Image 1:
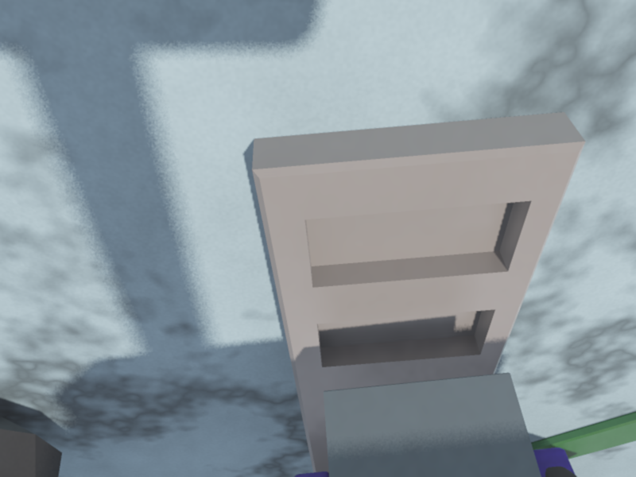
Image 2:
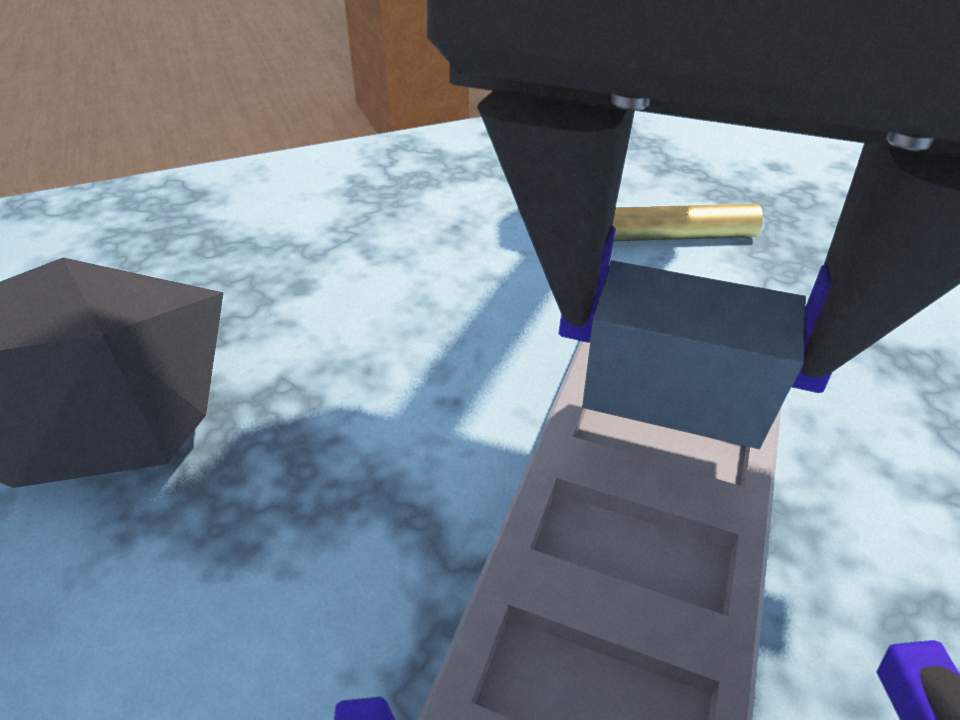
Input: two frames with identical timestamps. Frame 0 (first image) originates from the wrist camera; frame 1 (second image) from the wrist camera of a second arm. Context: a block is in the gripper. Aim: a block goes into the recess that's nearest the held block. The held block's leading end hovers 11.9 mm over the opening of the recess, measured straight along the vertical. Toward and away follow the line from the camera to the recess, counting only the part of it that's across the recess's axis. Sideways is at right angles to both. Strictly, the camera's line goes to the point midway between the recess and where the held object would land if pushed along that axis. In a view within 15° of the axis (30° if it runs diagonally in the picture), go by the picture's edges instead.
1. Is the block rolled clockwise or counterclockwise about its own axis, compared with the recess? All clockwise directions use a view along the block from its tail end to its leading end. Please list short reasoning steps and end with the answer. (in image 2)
Across its leading end, its midline runs from [590, 378] to [762, 417]
Matched to the recess, that would run from [591, 375] to [761, 420]
So it's rolled about 3° counterclockwise
Answer: counterclockwise
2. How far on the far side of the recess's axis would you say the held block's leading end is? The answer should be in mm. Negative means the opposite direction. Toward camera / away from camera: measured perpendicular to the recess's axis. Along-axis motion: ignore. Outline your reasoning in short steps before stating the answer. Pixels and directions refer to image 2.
Image 2: leading end at [673, 397], recess at [663, 431]
Image 1: leading end at [413, 395], recess at [403, 340]
Let g be the gap along the axis, d the offset away from image 2's camera, and s the offset to the right in image 2
s ≈ 0.1 mm
In image 2 it looks 7.3 mm out along the axis: 0.69 g + 0.73 d = 7.3
In image 1 it looks 10.9 mm out along the axis: 0.86 g - 0.51 d + 0.09 s = 10.9
Solving: g = 11.9 mm, d = -1.3 mm
Answer: -1.3
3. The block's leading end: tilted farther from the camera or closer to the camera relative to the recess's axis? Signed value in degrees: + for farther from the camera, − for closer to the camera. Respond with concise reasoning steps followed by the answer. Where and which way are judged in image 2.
Leading end at [673, 397]
20 mm back along its center line: [693, 331]
If it were straight, that would be at [695, 321]
The difference has a component of 9.4 px closer to the camera
At about 3.37 px/mm, that's 9.4 / 3.37 = 2.8 mm
Its tail end leans asin(2.8 / 20) = 8° that way, so its leading end points farther from the camera
Answer: 8
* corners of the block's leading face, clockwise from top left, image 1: [323, 390], [509, 371], [494, 399], [330, 415]
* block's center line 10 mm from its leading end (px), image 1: [422, 448]
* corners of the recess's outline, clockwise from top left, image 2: [593, 383], [753, 426], [745, 486], [572, 436]
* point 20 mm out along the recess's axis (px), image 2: [682, 364]
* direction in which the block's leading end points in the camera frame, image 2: [0.04, 0.64, 0.77]
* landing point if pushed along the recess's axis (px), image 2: [662, 435]
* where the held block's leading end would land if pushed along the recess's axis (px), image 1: [403, 343]
